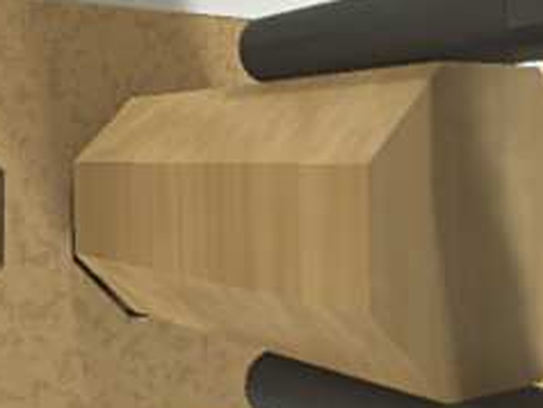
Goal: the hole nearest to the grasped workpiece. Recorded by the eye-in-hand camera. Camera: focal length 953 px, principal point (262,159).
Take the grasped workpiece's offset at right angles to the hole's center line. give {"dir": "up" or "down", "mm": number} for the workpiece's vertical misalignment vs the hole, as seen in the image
{"dir": "up", "mm": 1.1}
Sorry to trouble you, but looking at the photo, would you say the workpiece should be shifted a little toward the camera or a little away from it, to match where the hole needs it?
away
